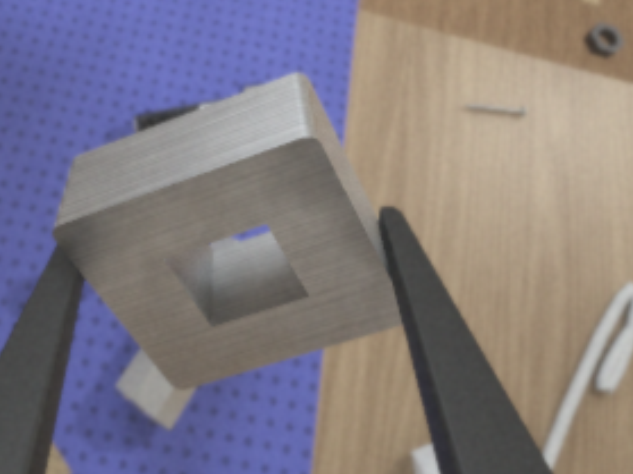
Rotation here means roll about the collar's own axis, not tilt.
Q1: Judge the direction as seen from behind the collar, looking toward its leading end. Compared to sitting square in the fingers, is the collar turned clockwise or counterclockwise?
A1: counterclockwise
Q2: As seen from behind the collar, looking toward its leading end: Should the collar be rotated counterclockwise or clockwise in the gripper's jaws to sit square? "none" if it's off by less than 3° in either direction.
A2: clockwise
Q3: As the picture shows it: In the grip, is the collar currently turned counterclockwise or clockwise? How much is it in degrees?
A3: counterclockwise, 24°
